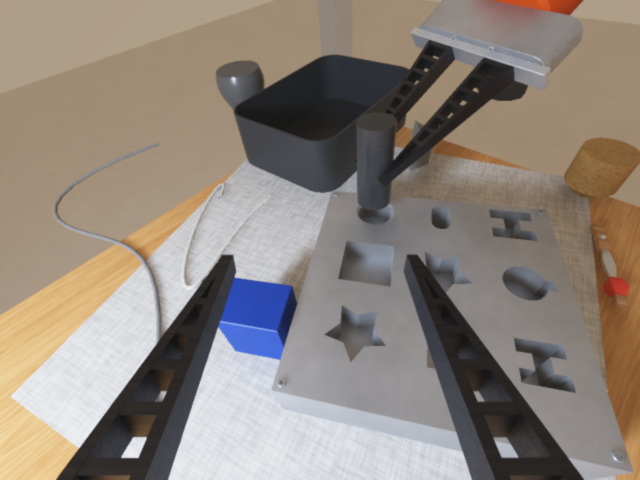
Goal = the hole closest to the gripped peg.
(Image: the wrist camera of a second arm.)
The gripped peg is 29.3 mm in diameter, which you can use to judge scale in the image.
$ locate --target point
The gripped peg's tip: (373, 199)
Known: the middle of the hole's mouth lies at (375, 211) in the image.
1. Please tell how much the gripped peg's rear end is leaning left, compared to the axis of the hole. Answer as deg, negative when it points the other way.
1
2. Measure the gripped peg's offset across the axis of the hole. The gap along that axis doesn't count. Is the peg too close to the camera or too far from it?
Too far
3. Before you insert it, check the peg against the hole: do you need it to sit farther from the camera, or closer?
Closer
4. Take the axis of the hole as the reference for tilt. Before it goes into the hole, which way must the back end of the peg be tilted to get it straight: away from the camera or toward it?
The back end must be tilted 3° toward the camera.
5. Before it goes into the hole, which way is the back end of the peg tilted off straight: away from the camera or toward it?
The back end is tilted 3° away from the camera.
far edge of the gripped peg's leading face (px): (374, 189)
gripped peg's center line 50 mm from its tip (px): (375, 148)
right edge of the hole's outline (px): (392, 212)
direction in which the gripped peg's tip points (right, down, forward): [0.09, 0.70, 0.71]
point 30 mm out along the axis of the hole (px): (377, 185)
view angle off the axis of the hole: 46°
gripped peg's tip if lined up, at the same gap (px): (376, 201)
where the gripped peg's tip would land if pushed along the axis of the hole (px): (373, 209)
